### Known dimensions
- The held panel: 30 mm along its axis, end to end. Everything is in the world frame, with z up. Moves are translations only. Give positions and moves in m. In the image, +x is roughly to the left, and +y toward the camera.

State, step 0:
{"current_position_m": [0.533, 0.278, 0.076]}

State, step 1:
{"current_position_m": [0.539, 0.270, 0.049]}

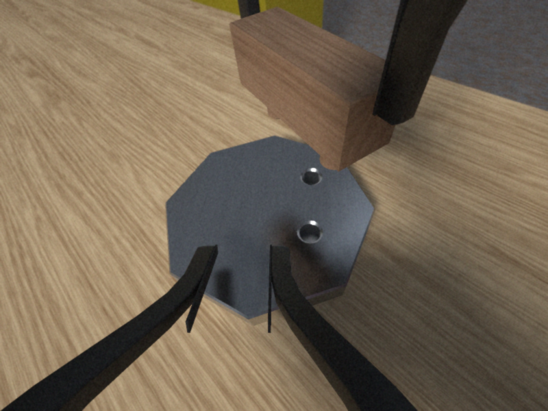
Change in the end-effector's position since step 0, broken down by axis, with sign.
[0.006, -0.008, -0.027]
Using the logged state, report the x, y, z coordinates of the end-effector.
[0.539, 0.270, 0.049]
